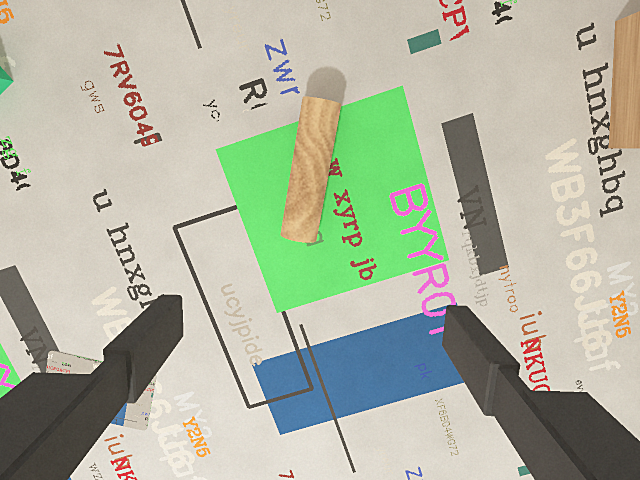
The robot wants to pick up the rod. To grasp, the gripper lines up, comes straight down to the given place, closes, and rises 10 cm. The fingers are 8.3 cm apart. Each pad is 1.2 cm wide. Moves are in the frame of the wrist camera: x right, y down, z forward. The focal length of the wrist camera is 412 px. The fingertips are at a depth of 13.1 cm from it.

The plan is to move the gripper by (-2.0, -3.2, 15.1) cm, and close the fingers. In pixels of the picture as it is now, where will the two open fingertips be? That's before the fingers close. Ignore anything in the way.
(227, 229) and (348, 233)

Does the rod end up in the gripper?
No

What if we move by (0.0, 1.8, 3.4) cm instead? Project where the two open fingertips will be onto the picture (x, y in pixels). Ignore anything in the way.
(211, 345) and (418, 353)

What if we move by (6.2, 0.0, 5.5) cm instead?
(360, 293) and (544, 300)

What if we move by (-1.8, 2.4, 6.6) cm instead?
(192, 340) and (365, 346)

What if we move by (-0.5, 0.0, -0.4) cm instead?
(162, 318) and (430, 328)
